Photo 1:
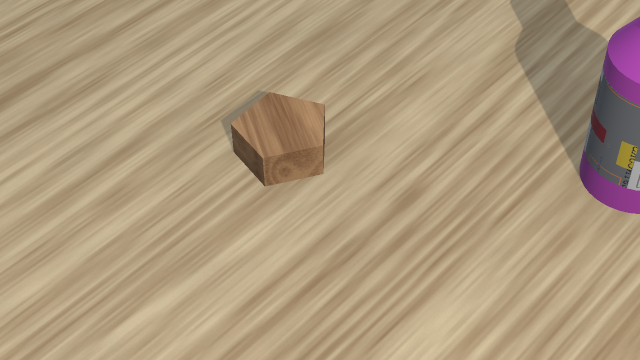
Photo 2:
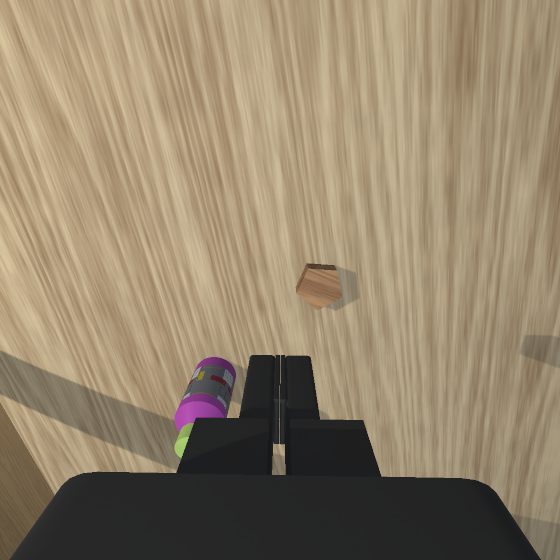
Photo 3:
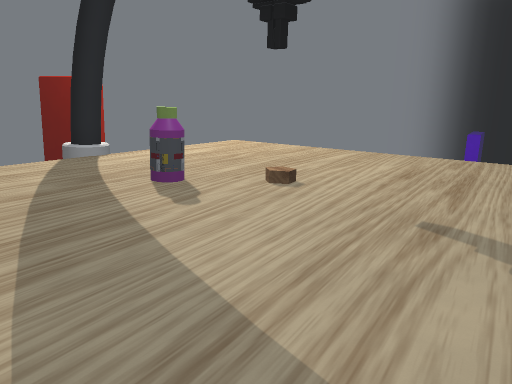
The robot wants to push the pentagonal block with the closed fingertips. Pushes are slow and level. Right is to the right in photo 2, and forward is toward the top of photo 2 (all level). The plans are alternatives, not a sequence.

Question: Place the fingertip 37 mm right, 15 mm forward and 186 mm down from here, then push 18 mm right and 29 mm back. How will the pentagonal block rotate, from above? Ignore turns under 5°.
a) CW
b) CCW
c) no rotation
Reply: a

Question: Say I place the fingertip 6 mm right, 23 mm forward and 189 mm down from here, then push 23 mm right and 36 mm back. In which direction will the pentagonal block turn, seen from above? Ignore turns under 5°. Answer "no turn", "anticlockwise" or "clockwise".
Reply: no turn

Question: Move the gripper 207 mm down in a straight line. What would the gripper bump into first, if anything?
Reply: The table

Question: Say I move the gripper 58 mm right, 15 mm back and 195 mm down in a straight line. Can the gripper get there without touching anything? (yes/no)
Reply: no

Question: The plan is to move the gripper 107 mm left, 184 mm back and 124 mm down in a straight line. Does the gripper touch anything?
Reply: Yes.

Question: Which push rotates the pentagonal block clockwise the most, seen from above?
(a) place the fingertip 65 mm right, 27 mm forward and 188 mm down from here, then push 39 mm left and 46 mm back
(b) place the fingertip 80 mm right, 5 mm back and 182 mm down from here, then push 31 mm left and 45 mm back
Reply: (b)
